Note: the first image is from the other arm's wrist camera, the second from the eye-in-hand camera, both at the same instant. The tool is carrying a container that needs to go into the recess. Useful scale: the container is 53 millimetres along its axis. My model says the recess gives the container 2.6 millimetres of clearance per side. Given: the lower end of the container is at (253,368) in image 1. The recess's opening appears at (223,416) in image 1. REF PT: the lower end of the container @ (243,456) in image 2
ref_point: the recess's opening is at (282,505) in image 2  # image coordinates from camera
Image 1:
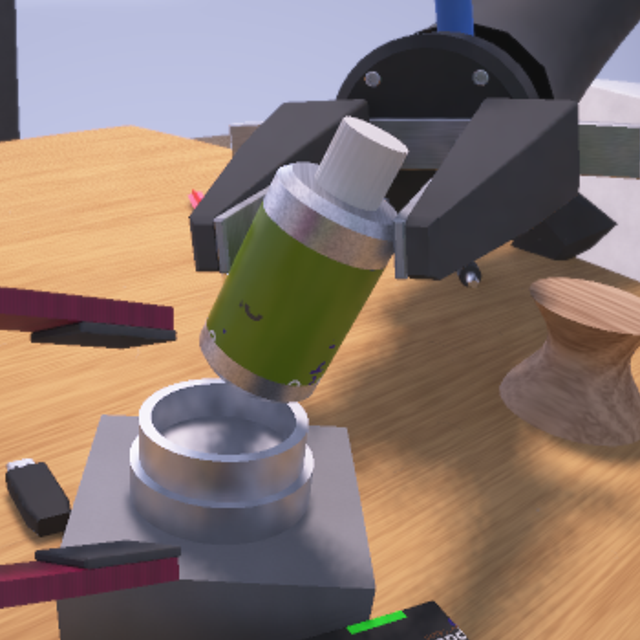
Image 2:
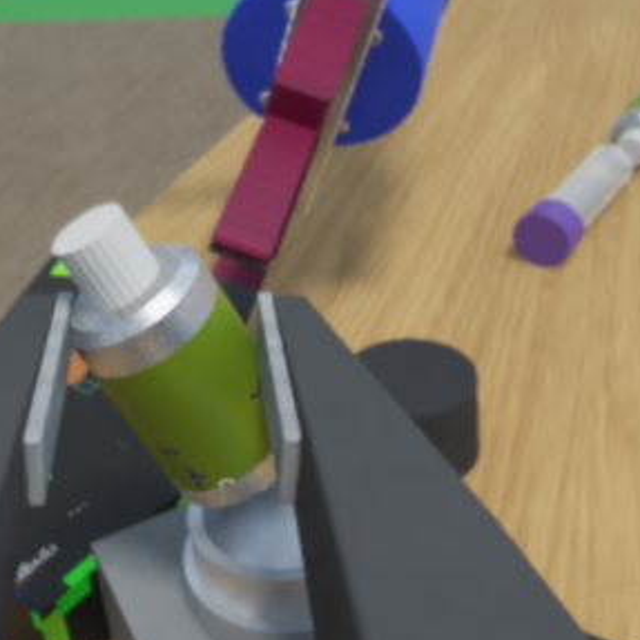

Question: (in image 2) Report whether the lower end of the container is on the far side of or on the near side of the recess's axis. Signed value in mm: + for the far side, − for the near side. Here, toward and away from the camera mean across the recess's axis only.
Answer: 0

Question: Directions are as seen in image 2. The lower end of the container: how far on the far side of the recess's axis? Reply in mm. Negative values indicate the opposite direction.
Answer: 0

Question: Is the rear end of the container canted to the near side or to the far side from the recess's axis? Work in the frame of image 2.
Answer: near side

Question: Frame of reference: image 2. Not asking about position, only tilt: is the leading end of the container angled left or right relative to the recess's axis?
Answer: right

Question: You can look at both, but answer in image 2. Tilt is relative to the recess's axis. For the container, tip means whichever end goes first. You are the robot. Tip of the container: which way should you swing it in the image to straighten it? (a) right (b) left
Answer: b
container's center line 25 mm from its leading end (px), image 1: (308,264)
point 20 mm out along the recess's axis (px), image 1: (227,327)
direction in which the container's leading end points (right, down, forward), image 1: [-0.36, 0.71, 0.60]
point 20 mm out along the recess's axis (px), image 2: (271,415)
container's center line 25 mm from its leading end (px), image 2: (174,355)
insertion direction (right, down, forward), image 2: [0.12, 0.92, 0.36]
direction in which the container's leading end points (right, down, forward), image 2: [0.48, 0.80, 0.37]
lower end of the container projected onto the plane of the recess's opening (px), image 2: (251,510)
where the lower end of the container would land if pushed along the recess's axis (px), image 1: (250,422)
